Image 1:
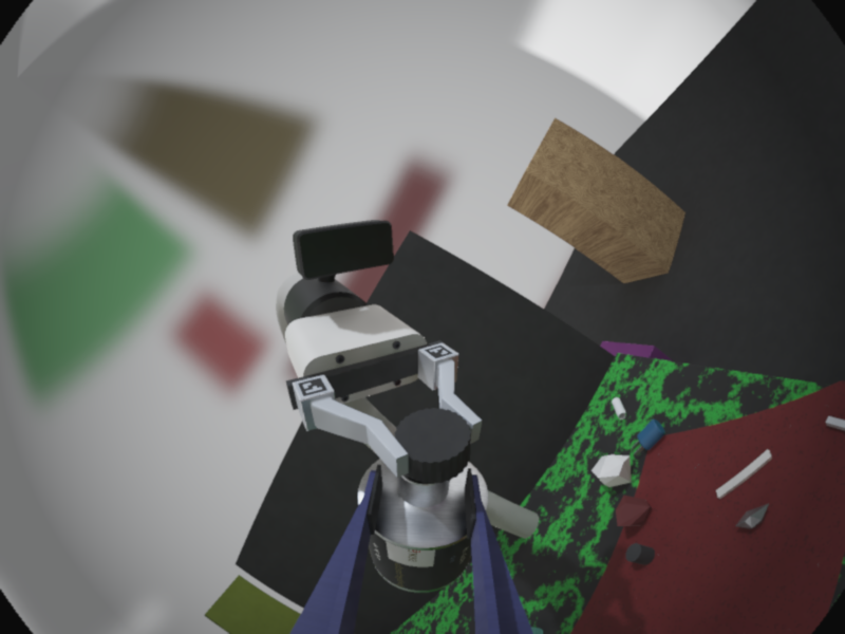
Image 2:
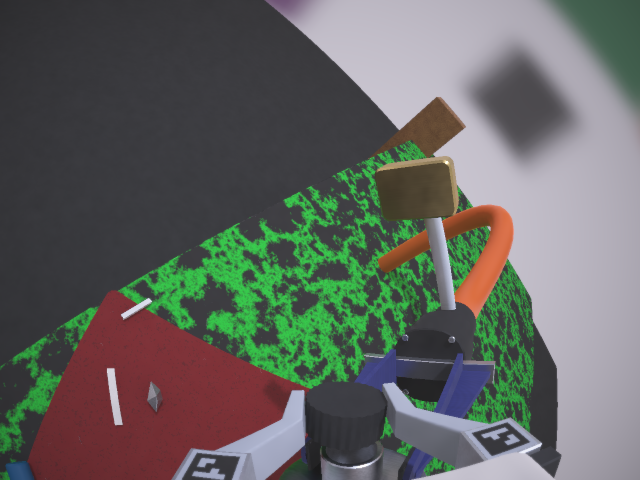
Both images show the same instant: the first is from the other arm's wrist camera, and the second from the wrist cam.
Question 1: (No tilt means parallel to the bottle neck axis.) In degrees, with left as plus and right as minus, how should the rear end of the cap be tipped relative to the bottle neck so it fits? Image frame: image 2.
+6°
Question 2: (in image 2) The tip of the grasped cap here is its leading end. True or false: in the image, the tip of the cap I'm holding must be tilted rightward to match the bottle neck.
True
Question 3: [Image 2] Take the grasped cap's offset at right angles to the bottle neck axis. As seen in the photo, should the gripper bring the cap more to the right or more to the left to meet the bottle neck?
It should bring it more to the right.
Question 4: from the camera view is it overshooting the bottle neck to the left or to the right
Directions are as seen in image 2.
to the left
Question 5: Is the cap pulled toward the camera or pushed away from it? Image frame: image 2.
pushed
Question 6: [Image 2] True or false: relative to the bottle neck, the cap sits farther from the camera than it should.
True
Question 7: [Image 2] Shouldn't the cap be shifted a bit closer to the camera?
Yes
